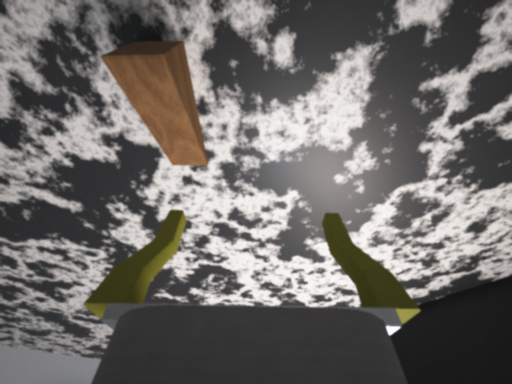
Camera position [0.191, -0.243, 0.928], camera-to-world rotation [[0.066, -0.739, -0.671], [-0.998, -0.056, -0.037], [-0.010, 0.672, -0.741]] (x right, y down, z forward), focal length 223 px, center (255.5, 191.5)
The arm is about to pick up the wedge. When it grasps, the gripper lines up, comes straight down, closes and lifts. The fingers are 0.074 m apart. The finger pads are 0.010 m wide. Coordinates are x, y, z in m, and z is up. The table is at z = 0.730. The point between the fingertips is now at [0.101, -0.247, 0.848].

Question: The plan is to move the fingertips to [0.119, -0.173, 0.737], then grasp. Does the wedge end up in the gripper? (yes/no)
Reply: yes
